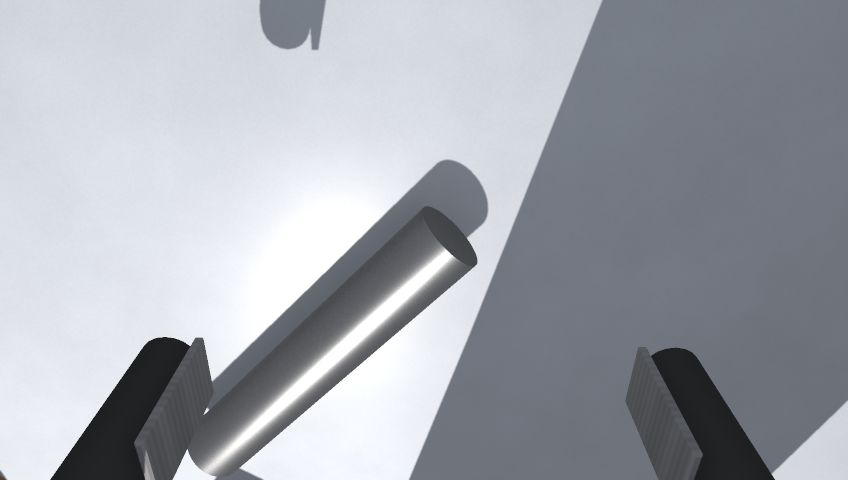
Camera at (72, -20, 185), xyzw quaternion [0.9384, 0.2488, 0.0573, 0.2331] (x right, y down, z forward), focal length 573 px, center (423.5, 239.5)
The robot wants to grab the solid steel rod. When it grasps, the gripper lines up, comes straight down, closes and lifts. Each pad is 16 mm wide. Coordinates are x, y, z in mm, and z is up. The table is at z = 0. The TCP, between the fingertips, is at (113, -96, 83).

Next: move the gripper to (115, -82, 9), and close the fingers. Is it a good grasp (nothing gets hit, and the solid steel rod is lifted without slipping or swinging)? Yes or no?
No

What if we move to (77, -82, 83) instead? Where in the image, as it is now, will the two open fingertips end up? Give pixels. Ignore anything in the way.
(65, 252) and (535, 261)

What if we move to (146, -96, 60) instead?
(351, 357) and (698, 364)
